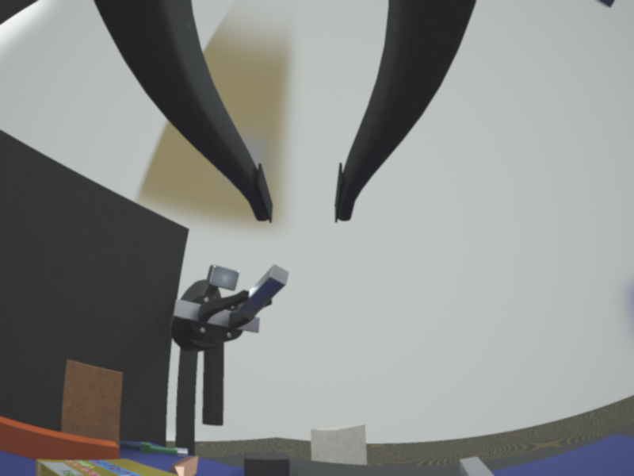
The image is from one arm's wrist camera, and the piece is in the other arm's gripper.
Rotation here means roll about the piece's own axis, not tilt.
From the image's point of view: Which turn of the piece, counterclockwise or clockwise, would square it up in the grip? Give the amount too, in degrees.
17° counterclockwise
